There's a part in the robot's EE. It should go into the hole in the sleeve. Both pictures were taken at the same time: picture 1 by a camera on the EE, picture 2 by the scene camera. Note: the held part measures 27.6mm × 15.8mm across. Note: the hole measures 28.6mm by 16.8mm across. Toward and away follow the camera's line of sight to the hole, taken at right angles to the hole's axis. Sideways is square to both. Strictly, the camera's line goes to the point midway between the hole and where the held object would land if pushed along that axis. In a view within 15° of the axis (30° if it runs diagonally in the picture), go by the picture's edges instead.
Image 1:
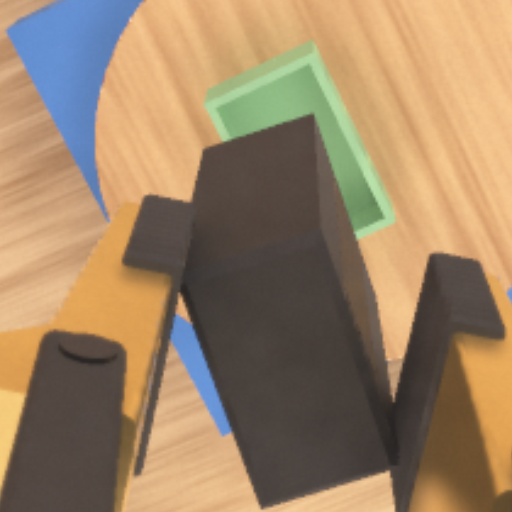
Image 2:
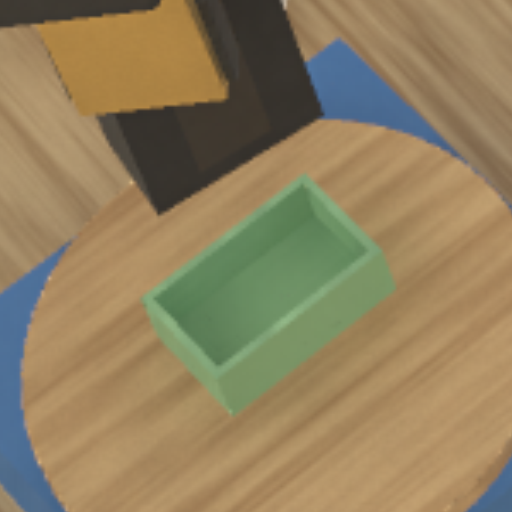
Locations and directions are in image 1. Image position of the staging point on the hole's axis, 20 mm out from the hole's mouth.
(301, 199)
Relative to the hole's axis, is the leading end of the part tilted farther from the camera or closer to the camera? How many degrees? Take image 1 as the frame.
0 deg
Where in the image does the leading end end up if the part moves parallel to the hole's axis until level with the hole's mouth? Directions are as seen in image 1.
(291, 153)
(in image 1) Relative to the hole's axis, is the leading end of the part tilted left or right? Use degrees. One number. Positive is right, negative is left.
0
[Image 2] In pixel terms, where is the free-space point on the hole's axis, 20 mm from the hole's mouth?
(231, 202)
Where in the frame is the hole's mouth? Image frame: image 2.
(261, 274)
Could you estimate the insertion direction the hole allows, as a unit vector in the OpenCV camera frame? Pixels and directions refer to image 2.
[0.14, 0.61, 0.78]
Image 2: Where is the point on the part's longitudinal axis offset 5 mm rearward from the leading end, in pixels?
(209, 114)
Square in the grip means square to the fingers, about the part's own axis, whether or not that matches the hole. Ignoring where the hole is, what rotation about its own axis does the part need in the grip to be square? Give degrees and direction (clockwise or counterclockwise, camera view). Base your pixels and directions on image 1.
30° clockwise
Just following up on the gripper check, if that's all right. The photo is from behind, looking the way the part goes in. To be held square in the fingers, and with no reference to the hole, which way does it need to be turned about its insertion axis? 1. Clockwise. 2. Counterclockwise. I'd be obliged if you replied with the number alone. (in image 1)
1
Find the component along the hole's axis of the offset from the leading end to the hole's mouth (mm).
35.4 mm
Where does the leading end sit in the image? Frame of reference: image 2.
(217, 133)
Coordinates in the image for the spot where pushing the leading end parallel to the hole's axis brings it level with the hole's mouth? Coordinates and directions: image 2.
(270, 262)
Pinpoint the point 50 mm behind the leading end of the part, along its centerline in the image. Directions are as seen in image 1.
(290, 368)
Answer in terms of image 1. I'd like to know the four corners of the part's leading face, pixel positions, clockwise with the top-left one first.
(214, 151), (308, 121), (365, 288), (273, 317)
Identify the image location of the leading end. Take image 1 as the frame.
(290, 220)
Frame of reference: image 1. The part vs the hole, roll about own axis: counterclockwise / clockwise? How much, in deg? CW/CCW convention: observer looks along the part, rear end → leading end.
Clockwise, 7 deg
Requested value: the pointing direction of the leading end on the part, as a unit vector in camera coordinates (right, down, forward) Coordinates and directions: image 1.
[0.00, -0.22, 0.97]
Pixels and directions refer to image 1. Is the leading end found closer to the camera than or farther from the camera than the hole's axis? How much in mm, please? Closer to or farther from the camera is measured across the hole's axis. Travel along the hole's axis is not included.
Closer, 1.7 mm
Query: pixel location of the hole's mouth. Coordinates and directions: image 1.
(300, 163)
